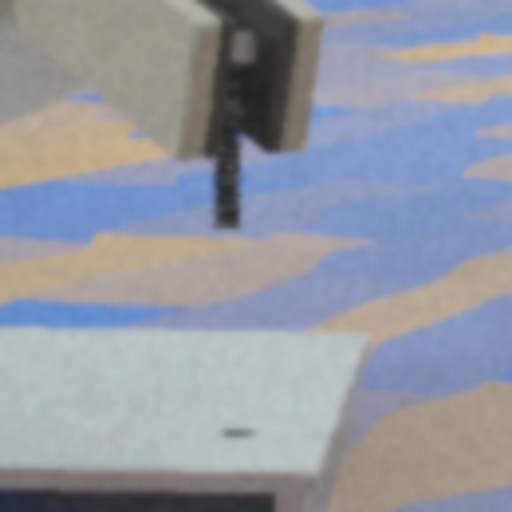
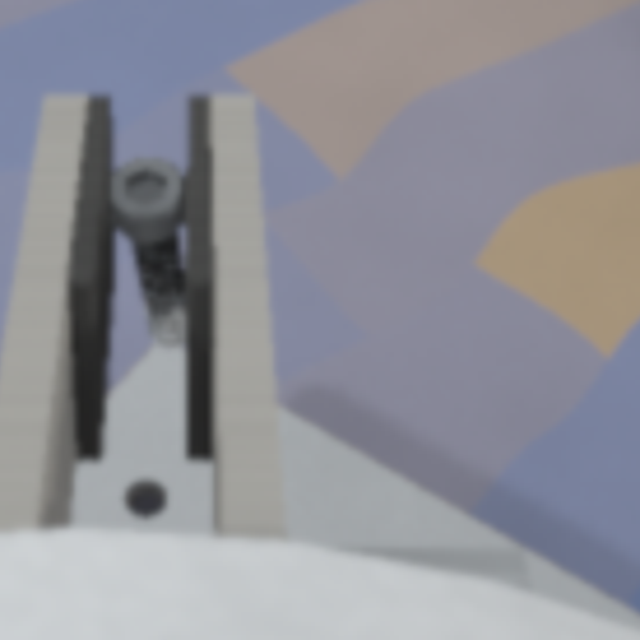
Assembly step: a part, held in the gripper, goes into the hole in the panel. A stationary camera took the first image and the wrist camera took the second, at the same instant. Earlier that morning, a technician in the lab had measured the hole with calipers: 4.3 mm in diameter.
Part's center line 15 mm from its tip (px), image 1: (228, 95)
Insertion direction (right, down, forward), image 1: [-0.01, 0.98, 0.18]

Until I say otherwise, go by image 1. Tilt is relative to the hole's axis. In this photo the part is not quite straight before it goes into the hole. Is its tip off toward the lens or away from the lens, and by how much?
Toward the lens, 8°
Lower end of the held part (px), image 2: (171, 330)
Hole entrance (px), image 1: (238, 432)
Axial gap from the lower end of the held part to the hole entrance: 24 mm
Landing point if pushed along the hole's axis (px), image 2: (174, 475)
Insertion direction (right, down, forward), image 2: [0.00, 0.68, 0.74]

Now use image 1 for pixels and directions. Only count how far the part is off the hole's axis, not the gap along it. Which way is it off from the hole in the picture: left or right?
Left

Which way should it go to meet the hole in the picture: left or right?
Right
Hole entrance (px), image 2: (145, 498)
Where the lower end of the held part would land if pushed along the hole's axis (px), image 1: (228, 440)
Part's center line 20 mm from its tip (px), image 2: (148, 200)
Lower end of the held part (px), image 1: (227, 230)
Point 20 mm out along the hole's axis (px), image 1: (237, 259)

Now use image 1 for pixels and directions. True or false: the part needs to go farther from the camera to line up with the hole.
True
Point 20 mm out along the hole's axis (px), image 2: (141, 381)
